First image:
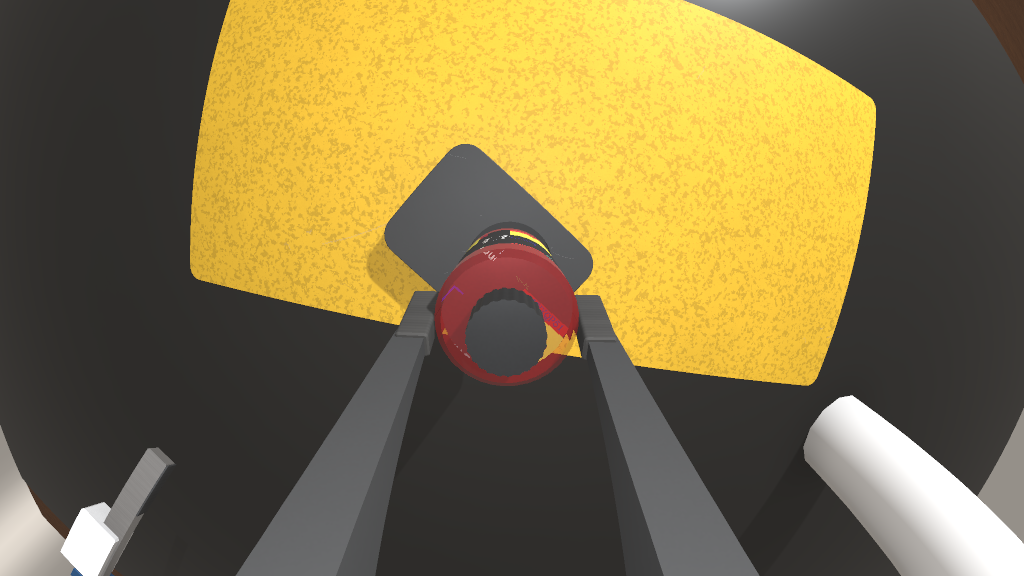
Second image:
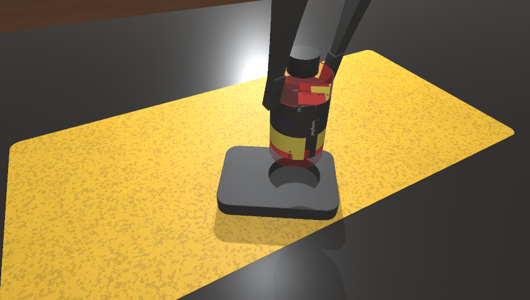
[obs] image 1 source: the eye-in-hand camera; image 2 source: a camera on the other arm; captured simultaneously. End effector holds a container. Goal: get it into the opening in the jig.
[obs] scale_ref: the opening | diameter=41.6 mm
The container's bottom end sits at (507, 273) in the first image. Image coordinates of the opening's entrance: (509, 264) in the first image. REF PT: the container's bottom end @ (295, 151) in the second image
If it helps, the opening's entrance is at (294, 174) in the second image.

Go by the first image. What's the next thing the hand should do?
It's lined up and straight, so slide it straight in.
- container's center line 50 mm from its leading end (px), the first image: (506, 305)
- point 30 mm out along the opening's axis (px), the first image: (509, 277)
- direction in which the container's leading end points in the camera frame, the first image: [-0.01, -0.23, 0.97]
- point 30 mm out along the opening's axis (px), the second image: (297, 146)
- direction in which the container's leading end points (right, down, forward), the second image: [0.00, 0.76, 0.65]
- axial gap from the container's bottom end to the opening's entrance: 24.3 mm
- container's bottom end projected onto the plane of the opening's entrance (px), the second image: (293, 174)
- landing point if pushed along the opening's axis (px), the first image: (508, 263)
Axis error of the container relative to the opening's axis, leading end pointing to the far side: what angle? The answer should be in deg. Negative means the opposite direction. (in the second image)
-0.4
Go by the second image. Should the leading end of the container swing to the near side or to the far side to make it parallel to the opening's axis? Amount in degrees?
far side, 0.4°
